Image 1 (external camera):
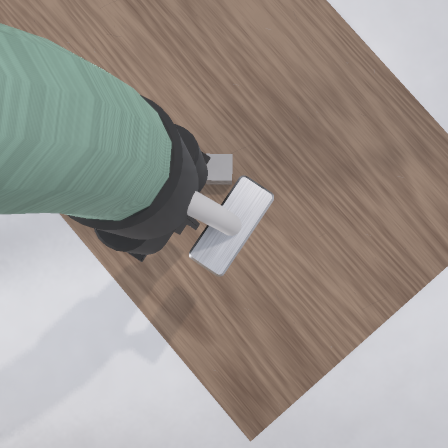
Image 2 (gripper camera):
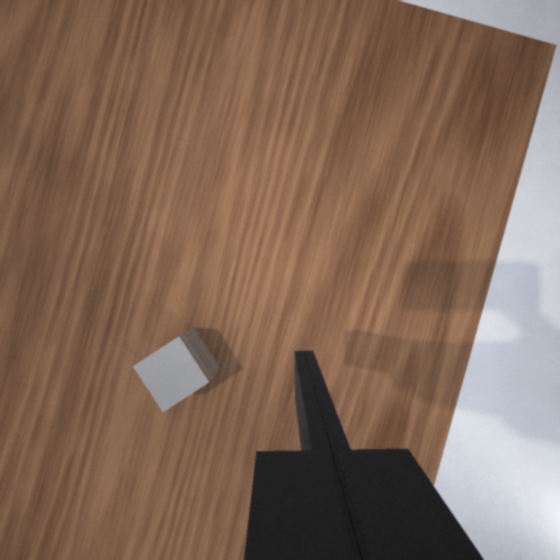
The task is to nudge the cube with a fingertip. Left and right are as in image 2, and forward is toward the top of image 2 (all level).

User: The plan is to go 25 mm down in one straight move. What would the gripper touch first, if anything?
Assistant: Nothing
